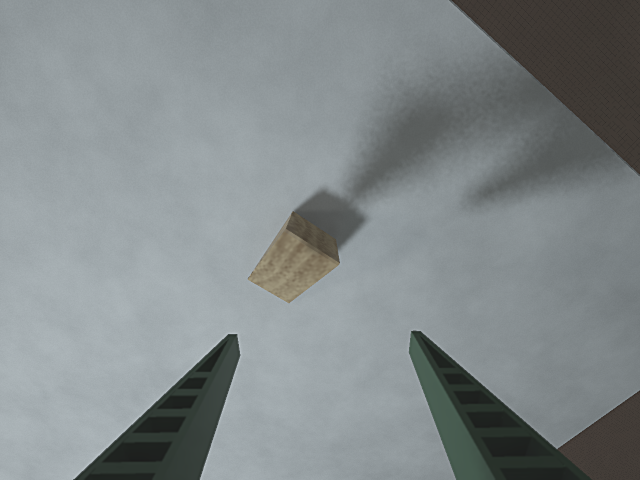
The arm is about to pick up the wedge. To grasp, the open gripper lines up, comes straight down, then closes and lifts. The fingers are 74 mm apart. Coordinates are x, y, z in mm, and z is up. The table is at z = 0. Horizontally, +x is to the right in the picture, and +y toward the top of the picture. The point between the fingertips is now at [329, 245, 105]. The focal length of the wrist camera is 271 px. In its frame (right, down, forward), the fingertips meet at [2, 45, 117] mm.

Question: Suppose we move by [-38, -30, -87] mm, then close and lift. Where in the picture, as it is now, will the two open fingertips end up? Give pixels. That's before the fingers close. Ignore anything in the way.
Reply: [225, 298] and [320, 296]

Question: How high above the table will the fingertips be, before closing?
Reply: 19 mm

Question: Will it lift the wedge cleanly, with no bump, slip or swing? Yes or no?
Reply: No
